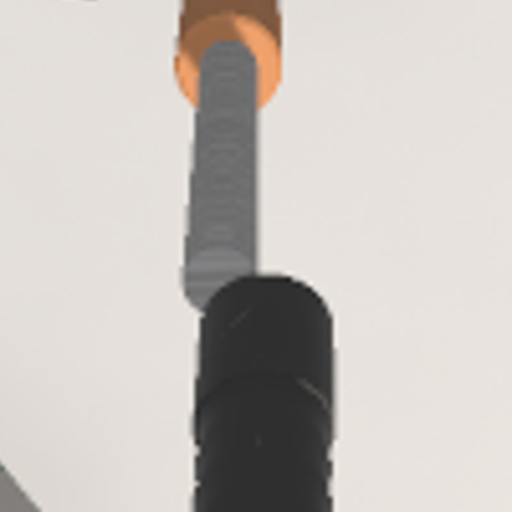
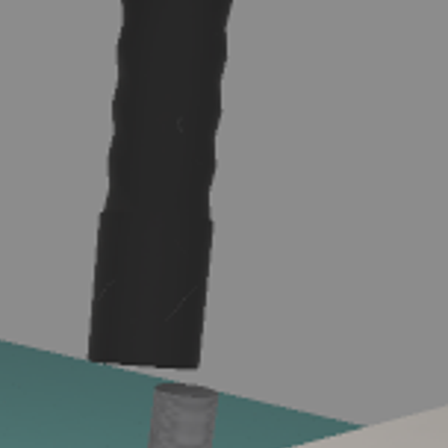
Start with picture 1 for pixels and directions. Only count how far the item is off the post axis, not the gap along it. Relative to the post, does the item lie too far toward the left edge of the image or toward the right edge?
It lies too far toward the right edge.
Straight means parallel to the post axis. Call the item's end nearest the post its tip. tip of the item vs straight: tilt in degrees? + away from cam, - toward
-9.3°
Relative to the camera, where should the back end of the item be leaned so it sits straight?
Toward the camera
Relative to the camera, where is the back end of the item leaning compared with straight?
Away from the camera
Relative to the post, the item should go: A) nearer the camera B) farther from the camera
A
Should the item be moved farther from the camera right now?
No
